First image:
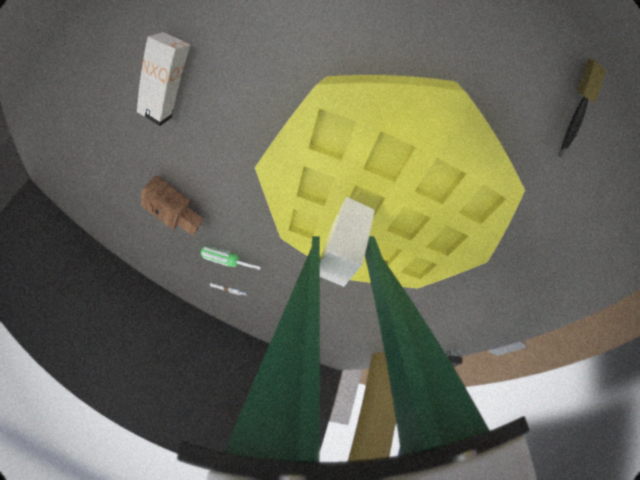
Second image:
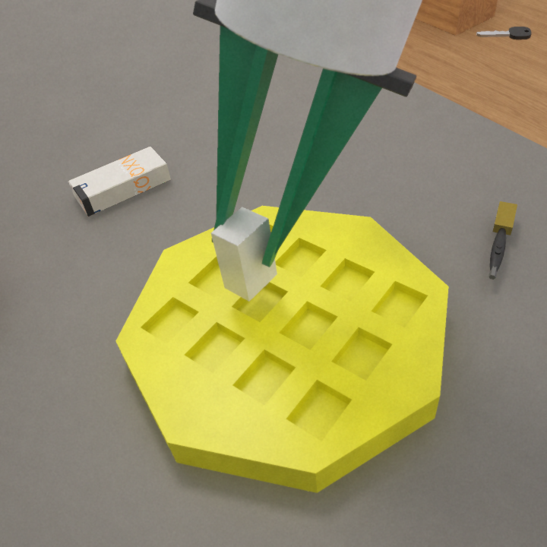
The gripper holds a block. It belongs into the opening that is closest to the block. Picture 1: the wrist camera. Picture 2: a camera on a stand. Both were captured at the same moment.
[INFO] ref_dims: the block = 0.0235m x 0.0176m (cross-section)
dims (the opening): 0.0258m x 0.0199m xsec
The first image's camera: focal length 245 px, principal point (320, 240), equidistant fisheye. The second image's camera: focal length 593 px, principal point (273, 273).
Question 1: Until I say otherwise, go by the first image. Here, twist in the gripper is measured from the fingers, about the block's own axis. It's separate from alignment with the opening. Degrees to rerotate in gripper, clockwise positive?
-16°
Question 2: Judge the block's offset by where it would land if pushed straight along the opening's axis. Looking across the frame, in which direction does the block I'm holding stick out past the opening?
To the left.
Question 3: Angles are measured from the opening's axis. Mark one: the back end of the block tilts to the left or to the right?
left
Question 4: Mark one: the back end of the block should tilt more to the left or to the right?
right
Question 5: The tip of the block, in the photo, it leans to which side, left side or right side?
right
